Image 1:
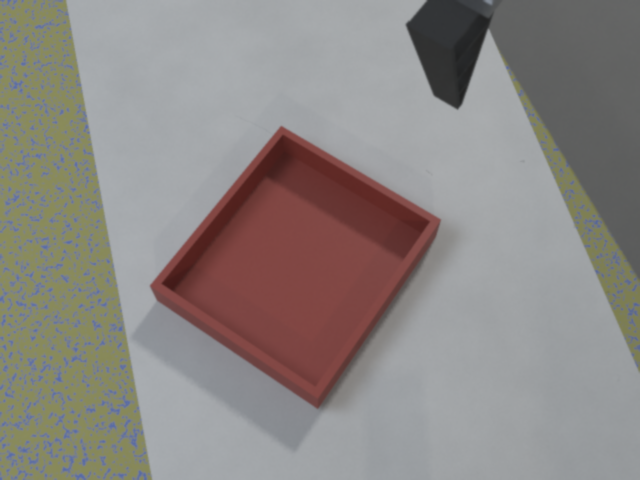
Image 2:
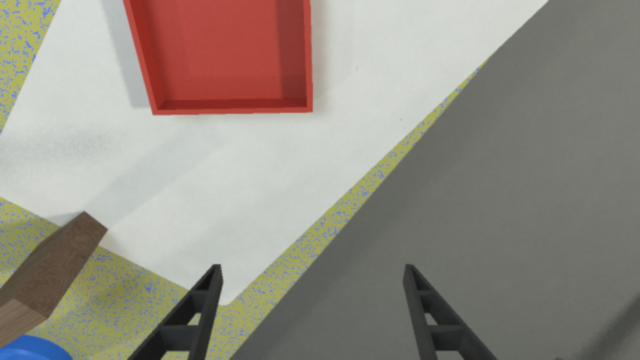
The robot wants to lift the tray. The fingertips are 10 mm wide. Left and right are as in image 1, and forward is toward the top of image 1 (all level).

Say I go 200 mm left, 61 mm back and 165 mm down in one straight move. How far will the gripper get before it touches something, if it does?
All the way
